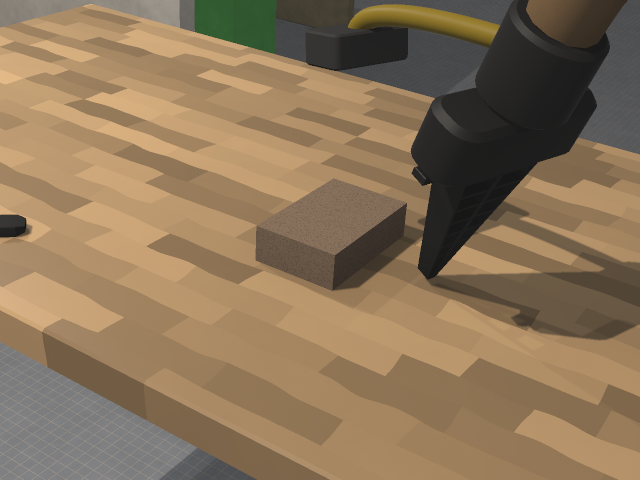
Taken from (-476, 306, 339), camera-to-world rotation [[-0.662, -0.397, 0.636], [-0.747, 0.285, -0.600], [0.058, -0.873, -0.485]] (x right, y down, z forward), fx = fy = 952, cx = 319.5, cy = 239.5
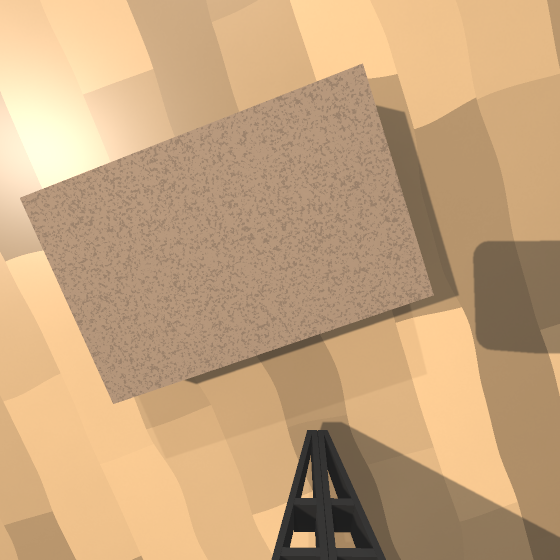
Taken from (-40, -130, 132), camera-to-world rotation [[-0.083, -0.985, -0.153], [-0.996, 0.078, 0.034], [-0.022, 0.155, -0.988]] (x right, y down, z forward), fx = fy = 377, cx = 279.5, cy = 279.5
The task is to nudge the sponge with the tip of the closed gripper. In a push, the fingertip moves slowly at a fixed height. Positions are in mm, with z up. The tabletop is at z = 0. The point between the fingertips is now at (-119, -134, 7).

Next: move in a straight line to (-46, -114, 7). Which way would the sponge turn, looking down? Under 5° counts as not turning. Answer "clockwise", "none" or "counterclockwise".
none

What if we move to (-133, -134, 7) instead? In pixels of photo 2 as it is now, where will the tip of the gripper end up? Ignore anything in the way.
(319, 477)
